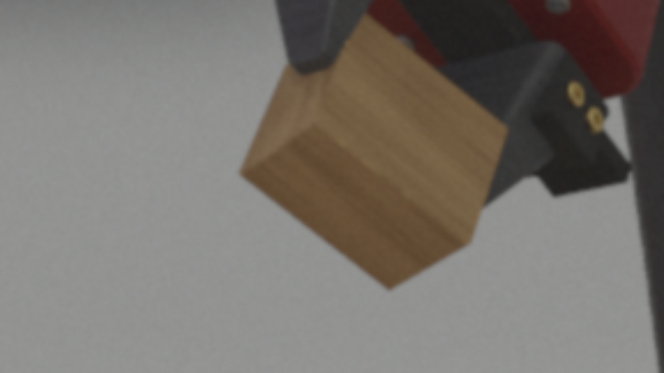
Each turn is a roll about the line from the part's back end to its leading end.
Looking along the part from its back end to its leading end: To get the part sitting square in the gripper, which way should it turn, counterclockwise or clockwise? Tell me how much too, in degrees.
18 degrees counterclockwise
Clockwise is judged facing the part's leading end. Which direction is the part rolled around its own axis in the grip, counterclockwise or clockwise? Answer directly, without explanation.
counterclockwise
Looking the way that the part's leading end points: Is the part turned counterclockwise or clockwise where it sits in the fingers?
clockwise
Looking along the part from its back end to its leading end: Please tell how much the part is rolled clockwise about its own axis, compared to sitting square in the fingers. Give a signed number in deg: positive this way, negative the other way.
18
